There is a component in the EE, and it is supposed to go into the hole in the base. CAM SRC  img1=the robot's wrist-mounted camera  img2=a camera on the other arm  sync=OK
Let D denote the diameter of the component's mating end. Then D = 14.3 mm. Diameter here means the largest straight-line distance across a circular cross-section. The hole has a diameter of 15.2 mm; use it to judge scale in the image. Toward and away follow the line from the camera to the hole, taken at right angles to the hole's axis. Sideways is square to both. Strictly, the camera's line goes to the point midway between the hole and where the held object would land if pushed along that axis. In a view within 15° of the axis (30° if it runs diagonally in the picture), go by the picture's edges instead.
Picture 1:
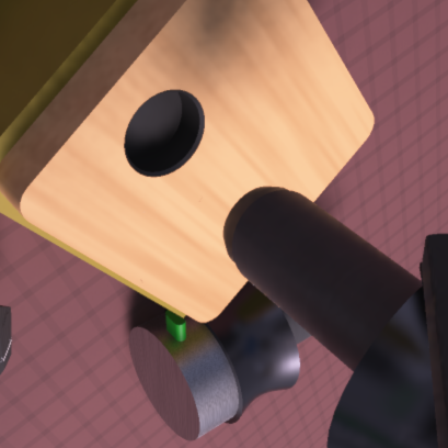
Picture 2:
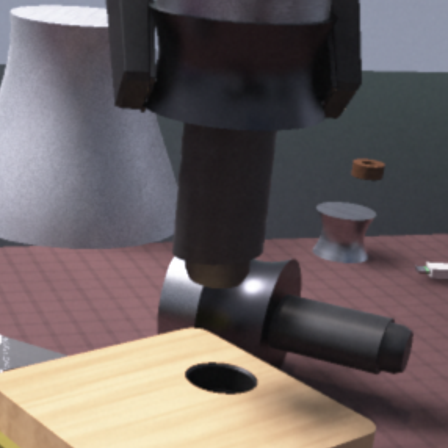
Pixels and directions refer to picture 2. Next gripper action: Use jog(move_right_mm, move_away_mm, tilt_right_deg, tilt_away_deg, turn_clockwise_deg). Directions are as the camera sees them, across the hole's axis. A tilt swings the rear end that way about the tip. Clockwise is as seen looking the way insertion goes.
jog(3.6, 0.9, 0, 1, 0)
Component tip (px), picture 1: (252, 219)
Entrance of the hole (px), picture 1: (165, 134)
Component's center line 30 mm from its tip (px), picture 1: (388, 327)
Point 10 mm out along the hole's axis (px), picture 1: (199, 160)
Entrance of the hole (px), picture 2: (221, 377)
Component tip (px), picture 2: (215, 278)
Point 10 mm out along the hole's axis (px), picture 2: (225, 337)
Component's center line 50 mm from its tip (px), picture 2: (238, 48)
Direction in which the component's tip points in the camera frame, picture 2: [-0.06, 0.94, 0.34]
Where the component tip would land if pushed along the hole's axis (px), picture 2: (204, 377)
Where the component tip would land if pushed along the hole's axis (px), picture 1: (169, 152)
